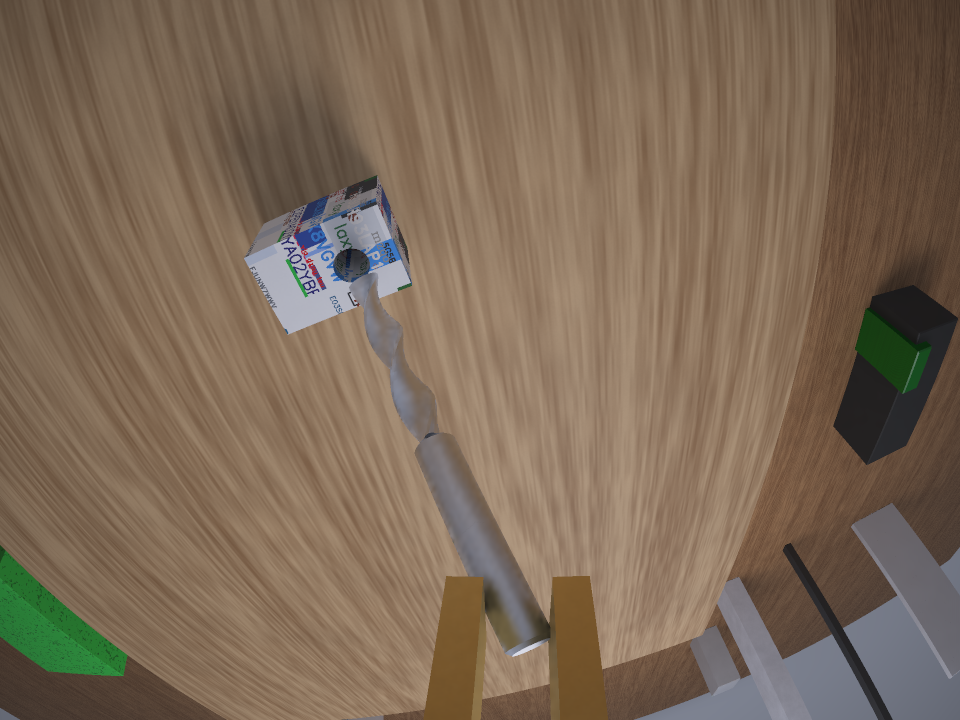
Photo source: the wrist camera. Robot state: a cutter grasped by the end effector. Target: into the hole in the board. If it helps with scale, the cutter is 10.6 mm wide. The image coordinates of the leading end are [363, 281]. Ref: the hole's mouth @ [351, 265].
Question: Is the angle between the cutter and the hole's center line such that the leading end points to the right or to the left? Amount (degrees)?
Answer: Left, 17°
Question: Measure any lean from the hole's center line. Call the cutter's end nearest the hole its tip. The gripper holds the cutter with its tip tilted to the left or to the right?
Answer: The tip is tilted to the left.
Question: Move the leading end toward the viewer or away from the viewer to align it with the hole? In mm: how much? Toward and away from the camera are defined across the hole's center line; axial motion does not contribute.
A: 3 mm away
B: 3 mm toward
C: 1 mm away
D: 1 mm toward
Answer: B
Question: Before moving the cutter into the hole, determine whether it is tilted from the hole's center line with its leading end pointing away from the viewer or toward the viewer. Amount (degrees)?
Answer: Toward, 11°
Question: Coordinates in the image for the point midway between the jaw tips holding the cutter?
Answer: [517, 603]
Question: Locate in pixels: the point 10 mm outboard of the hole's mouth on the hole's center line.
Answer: [350, 278]
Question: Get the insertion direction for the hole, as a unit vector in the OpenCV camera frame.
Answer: [-0.17, -0.56, 0.81]
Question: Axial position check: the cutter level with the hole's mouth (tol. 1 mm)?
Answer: No
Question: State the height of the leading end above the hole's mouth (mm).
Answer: 5 mm
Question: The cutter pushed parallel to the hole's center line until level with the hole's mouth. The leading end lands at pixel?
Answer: [364, 275]
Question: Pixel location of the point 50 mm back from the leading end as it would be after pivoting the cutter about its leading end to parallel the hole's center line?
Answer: [359, 372]
